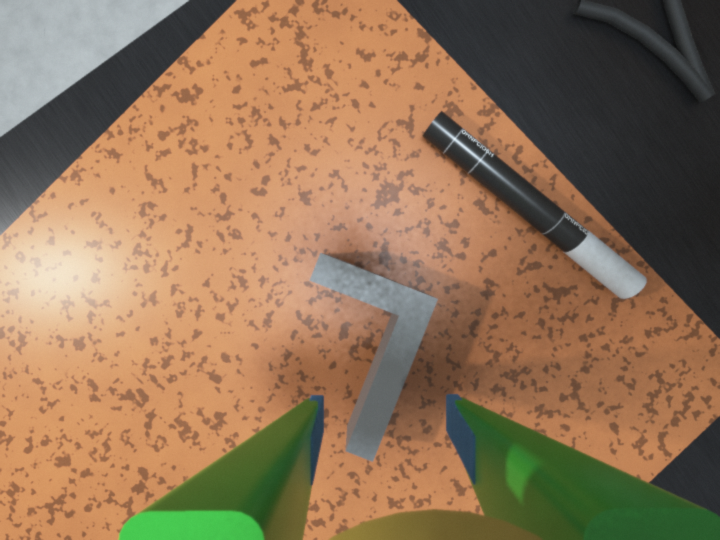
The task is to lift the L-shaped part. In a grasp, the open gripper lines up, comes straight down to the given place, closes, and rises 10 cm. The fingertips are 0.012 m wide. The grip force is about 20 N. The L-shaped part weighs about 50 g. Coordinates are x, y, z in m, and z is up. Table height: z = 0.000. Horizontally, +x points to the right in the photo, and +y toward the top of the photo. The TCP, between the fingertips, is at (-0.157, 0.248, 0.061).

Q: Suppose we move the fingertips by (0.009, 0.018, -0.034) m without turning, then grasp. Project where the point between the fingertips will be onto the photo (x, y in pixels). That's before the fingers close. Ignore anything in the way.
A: (399, 347)

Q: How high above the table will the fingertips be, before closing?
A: 0.027 m

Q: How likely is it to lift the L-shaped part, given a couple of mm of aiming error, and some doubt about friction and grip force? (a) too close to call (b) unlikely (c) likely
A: a

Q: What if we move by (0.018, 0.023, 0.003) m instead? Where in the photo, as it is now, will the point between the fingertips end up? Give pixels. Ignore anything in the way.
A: (431, 356)

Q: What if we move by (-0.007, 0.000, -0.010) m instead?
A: (366, 403)

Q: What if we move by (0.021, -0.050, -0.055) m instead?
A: (416, 462)
